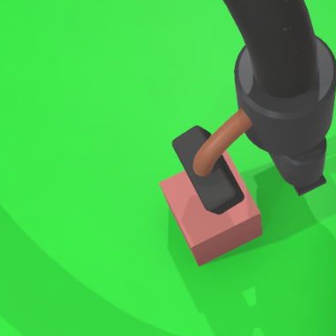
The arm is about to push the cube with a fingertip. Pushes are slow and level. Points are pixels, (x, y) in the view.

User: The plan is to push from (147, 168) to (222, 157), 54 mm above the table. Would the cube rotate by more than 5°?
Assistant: Yes
